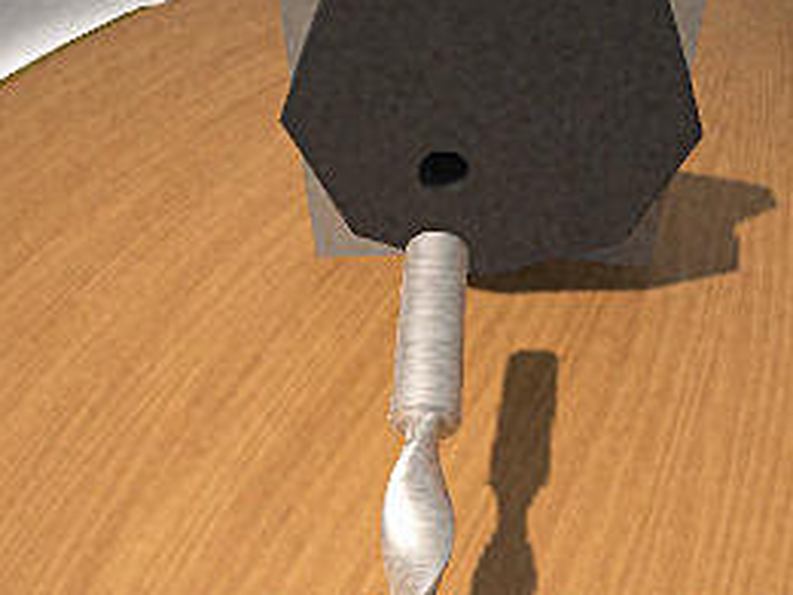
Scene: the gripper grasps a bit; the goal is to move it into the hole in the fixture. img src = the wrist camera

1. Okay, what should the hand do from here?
Swing the bit's back end 14 deg nearer to the camera, pivoting on its leading end. Move the bit 0.7 mm to the right and 4.1 mm further from the camera. Then guide it straight in.
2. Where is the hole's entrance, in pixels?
(444, 172)
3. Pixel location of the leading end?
(437, 248)
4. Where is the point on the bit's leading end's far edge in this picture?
(436, 264)
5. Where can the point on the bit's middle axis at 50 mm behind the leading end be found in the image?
(422, 463)
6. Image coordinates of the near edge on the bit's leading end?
(437, 231)
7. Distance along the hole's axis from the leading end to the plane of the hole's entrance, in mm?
44.7 mm
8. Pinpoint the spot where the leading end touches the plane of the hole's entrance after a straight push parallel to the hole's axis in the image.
(441, 158)
